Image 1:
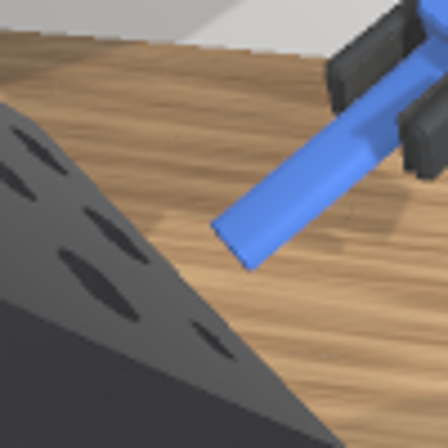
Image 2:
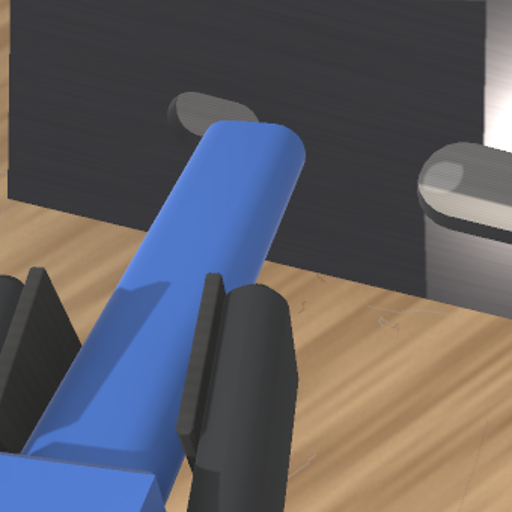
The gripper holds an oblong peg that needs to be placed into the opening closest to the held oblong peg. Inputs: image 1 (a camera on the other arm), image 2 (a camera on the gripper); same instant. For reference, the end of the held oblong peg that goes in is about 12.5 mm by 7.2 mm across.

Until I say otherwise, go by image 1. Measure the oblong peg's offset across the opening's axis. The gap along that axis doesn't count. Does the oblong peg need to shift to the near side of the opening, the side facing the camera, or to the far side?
near
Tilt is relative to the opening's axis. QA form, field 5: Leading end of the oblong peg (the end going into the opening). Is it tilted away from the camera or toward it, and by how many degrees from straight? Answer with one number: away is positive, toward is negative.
-8.4°
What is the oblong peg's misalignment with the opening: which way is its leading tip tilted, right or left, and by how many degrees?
Left, 13.0 degrees
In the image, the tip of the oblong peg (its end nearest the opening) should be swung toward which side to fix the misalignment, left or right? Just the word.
right
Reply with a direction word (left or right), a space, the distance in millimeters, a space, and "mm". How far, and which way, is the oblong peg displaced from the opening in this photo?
left 7.8 mm
